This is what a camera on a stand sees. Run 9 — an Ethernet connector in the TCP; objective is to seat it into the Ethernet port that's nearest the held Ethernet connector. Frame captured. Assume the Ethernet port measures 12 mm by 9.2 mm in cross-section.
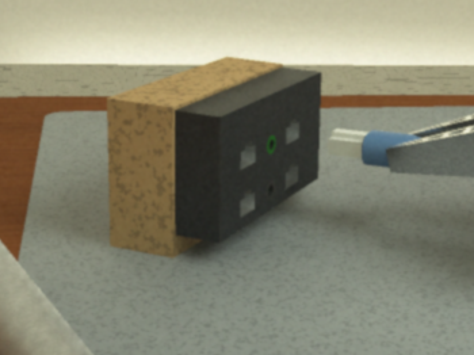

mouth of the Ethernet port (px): (292, 133)
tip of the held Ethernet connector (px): (333, 142)
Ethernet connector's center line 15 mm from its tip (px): (367, 147)
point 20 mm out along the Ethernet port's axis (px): (337, 139)
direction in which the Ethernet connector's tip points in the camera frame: [-0.96, -0.11, 0.27]
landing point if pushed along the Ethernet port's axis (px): (293, 136)
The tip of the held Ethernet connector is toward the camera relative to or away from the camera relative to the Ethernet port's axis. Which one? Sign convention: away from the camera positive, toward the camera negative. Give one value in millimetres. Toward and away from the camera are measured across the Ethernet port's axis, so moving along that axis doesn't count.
0.7
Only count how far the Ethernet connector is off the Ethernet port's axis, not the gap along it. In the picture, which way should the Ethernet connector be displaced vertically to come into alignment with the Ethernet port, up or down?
Up
